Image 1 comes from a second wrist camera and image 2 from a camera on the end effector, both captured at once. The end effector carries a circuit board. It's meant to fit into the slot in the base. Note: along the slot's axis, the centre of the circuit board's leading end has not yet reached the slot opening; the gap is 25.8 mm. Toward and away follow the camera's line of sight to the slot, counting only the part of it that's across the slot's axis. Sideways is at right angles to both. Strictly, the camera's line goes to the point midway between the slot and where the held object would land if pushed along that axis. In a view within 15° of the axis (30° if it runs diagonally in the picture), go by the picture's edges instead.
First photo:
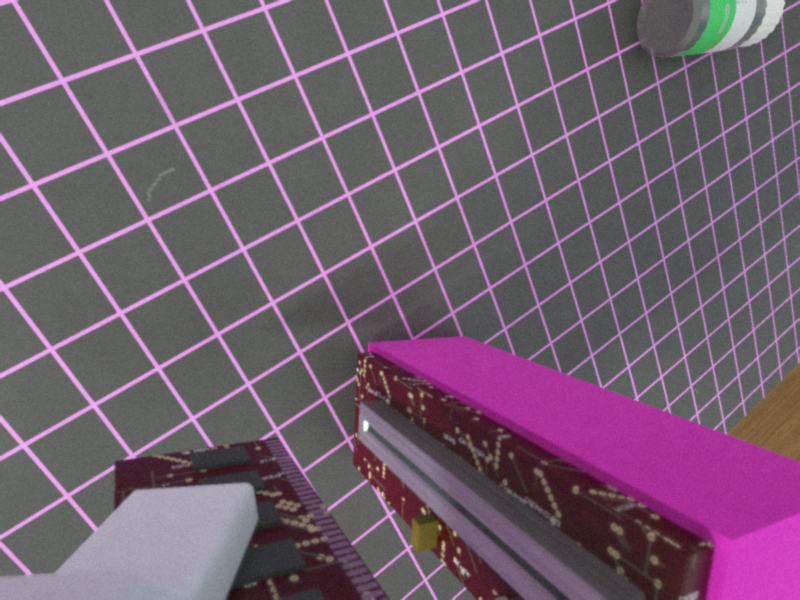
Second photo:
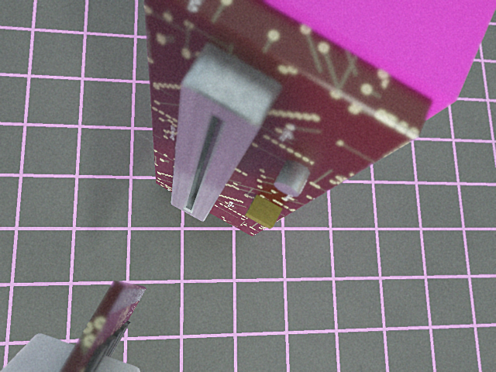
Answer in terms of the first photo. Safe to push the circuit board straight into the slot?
Yes. It's lined up and straight, so guide it straight in.
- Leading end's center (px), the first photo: [332, 519]
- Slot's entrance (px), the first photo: [440, 493]
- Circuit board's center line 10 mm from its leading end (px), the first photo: [283, 530]
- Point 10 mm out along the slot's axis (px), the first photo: [401, 503]
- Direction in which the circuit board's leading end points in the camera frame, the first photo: [0.89, -0.03, 0.46]
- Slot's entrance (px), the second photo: [196, 181]
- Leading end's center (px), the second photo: [136, 285]
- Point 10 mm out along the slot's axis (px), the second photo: [174, 220]
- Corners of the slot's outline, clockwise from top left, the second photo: [209, 118], [221, 125], [190, 211], [185, 208]
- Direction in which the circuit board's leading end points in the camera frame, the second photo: [0.46, -0.85, 0.27]
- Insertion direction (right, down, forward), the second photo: [0.46, -0.85, 0.27]
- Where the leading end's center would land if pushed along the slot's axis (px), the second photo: [196, 181]
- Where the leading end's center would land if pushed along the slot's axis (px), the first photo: [441, 494]

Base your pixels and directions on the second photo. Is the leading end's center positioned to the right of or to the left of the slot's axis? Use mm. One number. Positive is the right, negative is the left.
0.0
